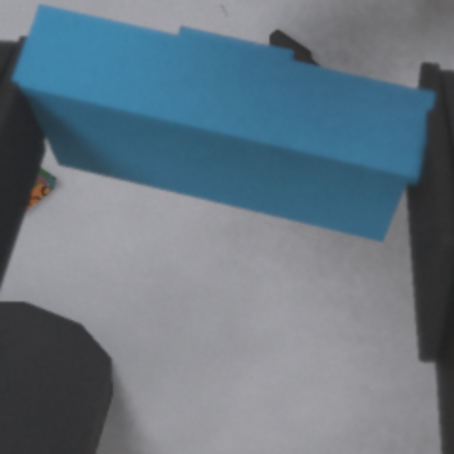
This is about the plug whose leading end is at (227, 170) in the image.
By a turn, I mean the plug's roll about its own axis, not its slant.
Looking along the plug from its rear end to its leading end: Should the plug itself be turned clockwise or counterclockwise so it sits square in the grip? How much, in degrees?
10° counterclockwise
